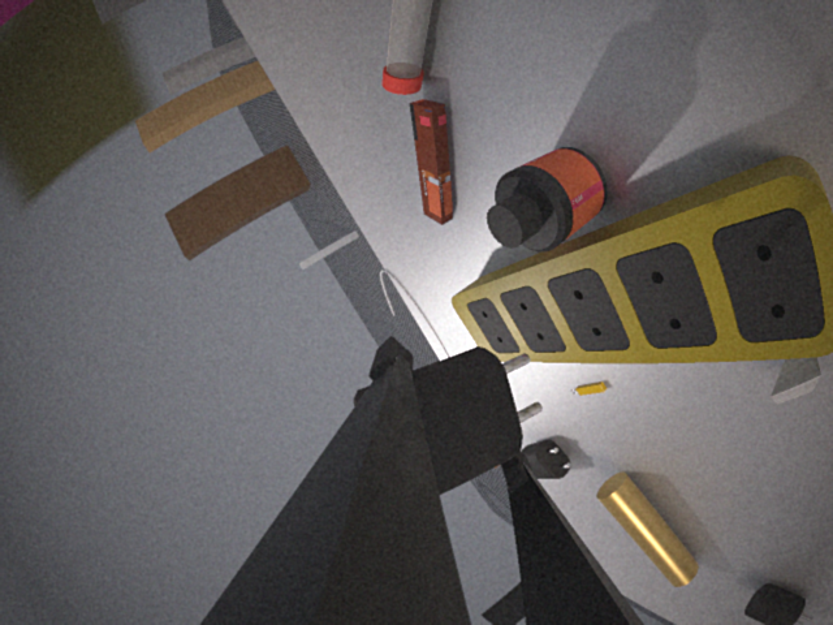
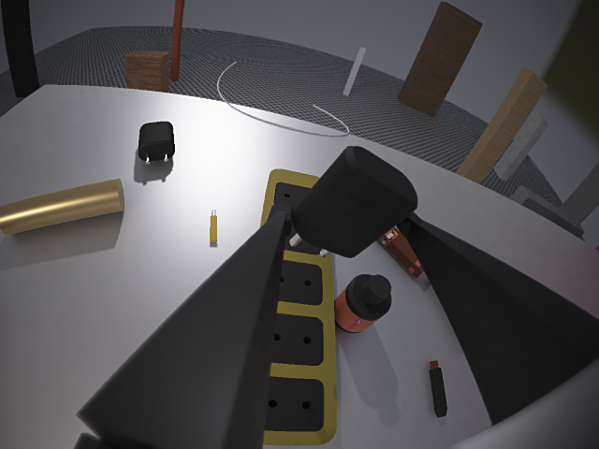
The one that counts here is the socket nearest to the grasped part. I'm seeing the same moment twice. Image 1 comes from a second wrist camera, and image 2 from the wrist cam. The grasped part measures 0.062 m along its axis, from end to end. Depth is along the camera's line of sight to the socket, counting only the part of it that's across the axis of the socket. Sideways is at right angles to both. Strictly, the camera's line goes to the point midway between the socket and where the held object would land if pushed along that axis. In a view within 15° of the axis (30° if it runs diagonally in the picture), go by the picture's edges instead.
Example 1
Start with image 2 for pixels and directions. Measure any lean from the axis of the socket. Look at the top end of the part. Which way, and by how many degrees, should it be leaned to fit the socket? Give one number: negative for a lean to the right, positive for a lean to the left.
+16°

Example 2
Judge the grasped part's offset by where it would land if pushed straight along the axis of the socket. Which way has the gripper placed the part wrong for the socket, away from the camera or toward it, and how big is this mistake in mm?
Toward the camera, 4 mm.

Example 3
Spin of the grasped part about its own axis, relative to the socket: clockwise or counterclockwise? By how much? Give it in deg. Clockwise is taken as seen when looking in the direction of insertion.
0 degrees

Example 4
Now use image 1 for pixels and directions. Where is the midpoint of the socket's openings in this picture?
(587, 313)

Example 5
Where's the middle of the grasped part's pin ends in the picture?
(533, 382)

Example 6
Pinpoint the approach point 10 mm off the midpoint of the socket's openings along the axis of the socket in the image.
(575, 326)

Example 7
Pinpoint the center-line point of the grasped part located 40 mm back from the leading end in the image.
(437, 428)

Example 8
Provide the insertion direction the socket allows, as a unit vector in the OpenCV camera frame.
[0.78, -0.54, 0.33]

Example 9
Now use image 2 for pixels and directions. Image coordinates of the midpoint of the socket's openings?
(294, 281)

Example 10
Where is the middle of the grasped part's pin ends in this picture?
(308, 249)

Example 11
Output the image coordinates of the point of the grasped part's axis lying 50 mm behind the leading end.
(369, 191)

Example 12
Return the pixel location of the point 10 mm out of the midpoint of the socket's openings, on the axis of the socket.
(297, 274)

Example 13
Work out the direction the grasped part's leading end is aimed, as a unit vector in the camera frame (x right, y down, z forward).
[-0.51, 0.55, 0.66]

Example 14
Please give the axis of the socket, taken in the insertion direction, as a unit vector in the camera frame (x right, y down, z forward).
[-0.24, 0.63, 0.74]

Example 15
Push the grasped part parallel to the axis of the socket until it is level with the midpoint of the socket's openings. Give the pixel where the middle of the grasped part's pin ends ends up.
(290, 285)

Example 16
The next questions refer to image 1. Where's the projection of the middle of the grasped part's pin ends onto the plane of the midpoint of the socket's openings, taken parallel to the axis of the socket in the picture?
(596, 317)

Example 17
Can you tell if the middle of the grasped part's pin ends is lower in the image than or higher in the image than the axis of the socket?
Lower

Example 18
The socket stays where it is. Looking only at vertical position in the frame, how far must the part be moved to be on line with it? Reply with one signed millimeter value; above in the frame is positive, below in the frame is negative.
+4 mm
